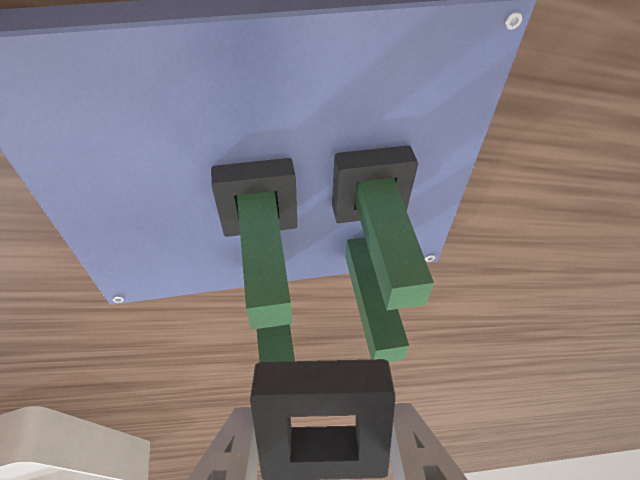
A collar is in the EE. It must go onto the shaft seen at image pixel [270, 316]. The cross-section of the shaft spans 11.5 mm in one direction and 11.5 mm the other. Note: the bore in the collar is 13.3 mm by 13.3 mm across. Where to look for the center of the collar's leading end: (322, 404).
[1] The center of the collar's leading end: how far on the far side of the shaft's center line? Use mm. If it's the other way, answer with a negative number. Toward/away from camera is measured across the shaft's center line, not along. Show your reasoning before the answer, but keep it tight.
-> Leading end at (322, 404), shaft at (270, 316)
Gap along the axis ≈ 30.2 mm
Pushed straight on, it lands at (301, 280)
Its miss has a component of 31.2 px towards the camera
Scale that way ≈ 2.05 px/mm
Offset = 31.2 / 2.05 = 15.2 mm
Answer: -15.2

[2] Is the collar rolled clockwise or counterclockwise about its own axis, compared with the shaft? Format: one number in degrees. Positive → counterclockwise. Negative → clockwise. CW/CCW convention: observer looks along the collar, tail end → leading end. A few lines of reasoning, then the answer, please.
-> Across its leading end, its midline runs from (260, 406) to (385, 403)
Matched to the shaft, that would run from (260, 406) to (385, 403)
So it's rolled about 0°
Answer: 0

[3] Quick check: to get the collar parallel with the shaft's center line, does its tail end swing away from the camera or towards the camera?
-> Away

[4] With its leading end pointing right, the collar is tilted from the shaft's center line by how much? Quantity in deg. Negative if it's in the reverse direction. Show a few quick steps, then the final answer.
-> Leading end at (322, 404)
10 mm back along its center line: (324, 449)
If it were straight, that would be at (331, 457)
The difference has a component of 7.3 px left
At about 5.42 px/mm, that's 7.3 / 5.42 = 1.3 mm
Its tail end leans asin(1.3 / 10) = 7° that way, so its leading end points right
Answer: +7

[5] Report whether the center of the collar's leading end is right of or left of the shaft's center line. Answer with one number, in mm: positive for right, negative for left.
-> +9.1

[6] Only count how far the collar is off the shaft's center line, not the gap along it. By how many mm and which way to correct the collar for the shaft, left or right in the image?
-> 9.1 mm left
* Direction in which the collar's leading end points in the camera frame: [-0.01, -0.52, 0.85]
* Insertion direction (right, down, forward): [-0.16, -0.79, 0.60]
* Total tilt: 23°
